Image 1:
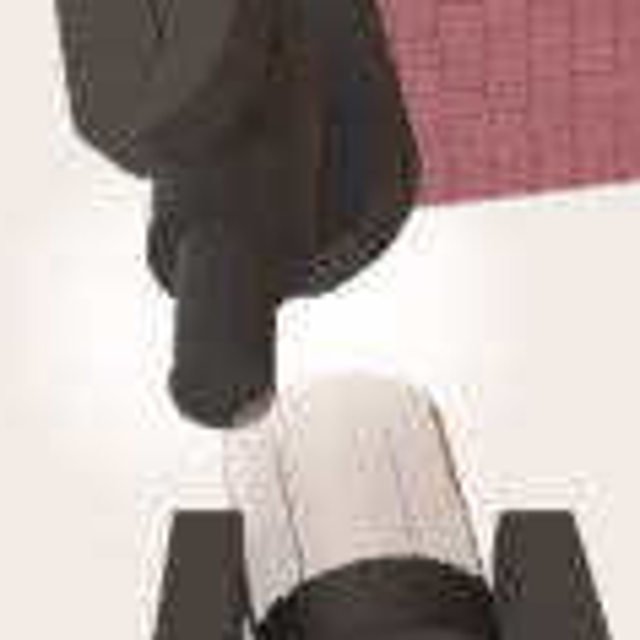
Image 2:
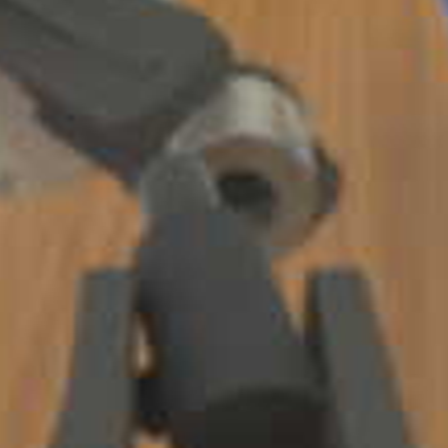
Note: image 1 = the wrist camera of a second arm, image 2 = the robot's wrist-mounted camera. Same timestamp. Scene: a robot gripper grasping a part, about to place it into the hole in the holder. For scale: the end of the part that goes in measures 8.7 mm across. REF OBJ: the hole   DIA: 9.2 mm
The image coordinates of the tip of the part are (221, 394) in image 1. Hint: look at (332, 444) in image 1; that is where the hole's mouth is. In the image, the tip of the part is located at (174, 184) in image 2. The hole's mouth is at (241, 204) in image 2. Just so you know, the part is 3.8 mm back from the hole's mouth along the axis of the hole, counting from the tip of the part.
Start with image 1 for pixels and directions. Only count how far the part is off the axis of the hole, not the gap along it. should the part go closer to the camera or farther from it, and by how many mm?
farther from the camera, 4.4 mm
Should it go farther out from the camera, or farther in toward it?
Farther out from the camera, 4.4 mm.
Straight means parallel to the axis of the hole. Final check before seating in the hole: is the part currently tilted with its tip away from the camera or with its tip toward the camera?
It is tilted with its tip 6° toward the camera.
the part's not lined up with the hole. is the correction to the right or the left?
to the right
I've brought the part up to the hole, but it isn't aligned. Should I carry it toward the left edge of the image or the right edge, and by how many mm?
The right edge, 7.9 mm
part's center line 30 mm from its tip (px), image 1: (235, 159)
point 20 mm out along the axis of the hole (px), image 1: (292, 268)
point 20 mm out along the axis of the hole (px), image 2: (246, 287)
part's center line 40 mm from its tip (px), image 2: (240, 405)
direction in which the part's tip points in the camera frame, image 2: [-0.17, -0.54, 0.82]
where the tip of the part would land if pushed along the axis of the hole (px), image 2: (174, 170)
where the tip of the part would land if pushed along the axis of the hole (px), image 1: (228, 430)
